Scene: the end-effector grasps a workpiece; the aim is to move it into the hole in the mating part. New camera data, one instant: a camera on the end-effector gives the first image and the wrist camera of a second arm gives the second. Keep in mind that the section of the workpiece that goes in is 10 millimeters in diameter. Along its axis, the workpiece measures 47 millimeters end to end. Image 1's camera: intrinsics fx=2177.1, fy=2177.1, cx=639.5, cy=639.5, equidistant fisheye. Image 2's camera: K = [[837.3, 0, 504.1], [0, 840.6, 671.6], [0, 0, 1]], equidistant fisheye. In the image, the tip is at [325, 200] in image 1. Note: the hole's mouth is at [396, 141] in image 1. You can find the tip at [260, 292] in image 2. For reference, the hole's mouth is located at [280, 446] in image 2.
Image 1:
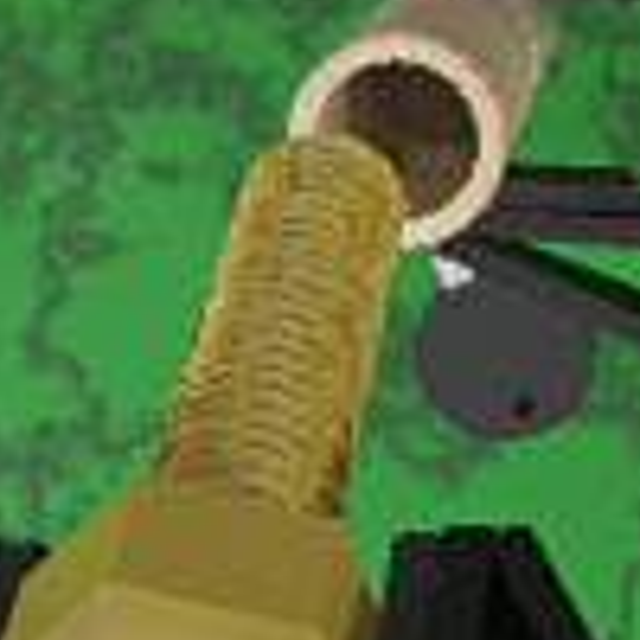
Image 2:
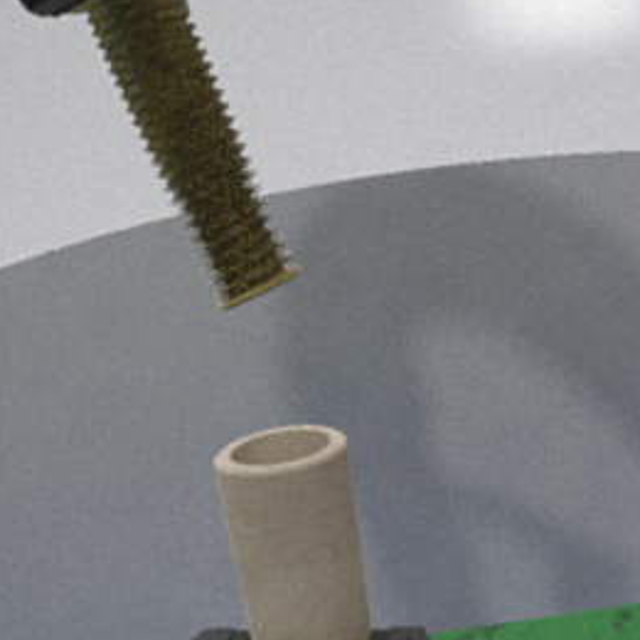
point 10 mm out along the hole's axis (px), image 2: [267, 357]
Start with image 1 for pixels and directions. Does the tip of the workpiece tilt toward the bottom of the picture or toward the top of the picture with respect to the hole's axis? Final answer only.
up
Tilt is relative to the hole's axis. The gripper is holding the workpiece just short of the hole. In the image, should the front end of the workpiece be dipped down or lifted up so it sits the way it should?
down
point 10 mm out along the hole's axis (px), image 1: [375, 172]
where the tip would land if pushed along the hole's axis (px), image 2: [281, 440]
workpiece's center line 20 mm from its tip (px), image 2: [185, 123]
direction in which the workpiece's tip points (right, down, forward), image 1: [0.02, -0.66, 0.75]
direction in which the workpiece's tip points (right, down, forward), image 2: [0.33, 0.76, 0.57]
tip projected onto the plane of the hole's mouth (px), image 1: [366, 145]
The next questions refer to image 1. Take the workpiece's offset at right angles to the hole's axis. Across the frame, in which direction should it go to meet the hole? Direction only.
right
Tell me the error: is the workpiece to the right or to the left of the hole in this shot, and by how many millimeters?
To the left, 2.1 millimeters
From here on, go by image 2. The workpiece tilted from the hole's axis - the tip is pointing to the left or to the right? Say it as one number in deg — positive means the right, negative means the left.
16.8
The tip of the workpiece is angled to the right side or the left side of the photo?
It is angled to the right side.
